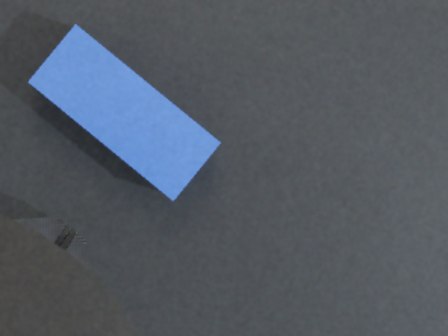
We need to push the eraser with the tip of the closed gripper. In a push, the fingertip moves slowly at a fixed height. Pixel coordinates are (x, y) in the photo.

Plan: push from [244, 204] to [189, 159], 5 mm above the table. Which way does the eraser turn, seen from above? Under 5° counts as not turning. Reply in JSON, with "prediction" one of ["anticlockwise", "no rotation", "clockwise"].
{"prediction": "no rotation"}

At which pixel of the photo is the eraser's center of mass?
[125, 112]
